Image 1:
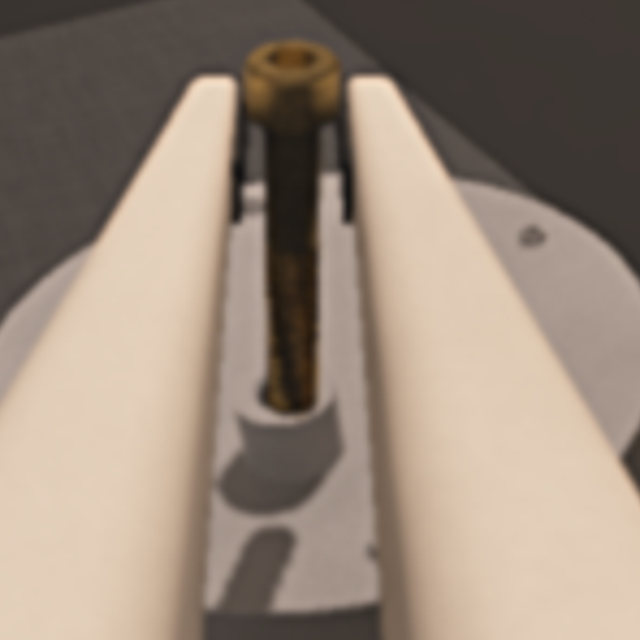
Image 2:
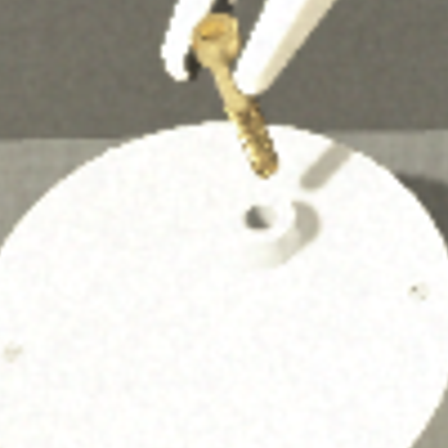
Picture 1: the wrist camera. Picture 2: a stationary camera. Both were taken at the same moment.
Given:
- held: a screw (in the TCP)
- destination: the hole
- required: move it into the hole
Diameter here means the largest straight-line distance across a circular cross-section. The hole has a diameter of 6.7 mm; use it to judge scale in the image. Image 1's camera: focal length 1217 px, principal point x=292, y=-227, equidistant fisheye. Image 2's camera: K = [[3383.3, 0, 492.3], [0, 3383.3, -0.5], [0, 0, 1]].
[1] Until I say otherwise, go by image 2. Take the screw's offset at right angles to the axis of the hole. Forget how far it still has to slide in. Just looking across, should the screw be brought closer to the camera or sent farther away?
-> closer
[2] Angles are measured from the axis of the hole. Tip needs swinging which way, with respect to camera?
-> Away from the camera.
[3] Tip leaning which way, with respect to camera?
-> Toward the camera.
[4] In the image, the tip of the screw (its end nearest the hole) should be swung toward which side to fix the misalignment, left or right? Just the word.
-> left
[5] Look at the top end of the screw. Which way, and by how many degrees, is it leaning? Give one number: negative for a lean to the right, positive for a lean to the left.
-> +6.7°
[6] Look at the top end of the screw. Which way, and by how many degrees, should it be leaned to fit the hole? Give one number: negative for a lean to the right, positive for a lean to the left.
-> -6.7°
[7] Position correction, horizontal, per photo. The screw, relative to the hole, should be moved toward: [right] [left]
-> Left
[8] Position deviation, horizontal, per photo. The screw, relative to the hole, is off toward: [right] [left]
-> Right
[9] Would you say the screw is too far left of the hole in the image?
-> No
